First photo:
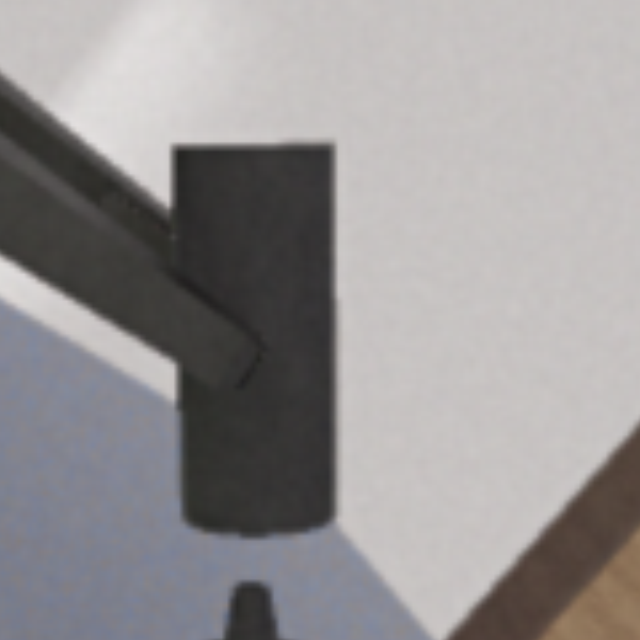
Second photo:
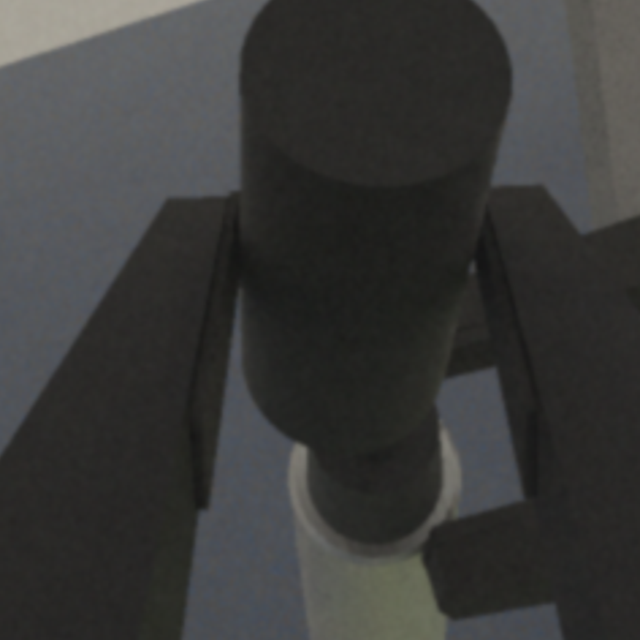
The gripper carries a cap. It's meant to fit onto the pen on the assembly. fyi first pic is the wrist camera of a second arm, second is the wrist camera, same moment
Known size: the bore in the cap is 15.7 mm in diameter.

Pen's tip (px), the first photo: [251, 586]
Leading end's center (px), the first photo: [259, 516]
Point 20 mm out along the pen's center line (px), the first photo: [251, 413]
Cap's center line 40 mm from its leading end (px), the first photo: [253, 166]
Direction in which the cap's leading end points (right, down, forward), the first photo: [0.02, 0.98, 0.18]
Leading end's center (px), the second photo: [343, 352]
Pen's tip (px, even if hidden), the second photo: [373, 391]
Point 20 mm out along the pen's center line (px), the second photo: [372, 287]
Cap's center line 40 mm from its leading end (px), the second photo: [374, 88]
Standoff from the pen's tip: 7.7 mm
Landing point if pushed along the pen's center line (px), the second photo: [345, 389]
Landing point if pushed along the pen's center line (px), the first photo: [259, 581]

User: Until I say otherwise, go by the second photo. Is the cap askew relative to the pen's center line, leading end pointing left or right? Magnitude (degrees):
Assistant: Left, 4°

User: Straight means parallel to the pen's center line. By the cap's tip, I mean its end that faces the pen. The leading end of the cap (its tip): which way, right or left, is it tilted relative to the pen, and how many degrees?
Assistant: Left, 4°

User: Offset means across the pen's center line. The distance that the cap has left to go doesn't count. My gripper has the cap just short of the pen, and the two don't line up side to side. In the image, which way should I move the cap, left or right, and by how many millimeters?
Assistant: Right, 2.6 mm
